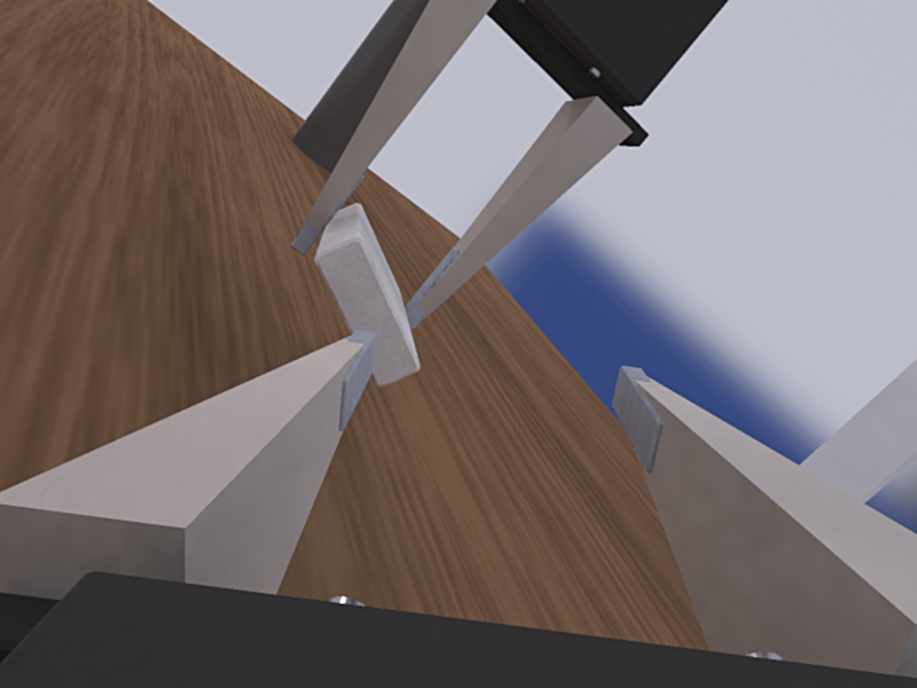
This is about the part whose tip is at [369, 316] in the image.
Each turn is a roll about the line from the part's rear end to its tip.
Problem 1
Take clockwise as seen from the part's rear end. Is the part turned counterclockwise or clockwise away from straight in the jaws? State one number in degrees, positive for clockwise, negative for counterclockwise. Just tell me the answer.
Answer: -28
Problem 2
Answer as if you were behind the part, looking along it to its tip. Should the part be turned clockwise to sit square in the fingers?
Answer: yes
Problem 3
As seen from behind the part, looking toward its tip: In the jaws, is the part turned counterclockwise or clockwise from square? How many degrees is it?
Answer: 28° counterclockwise
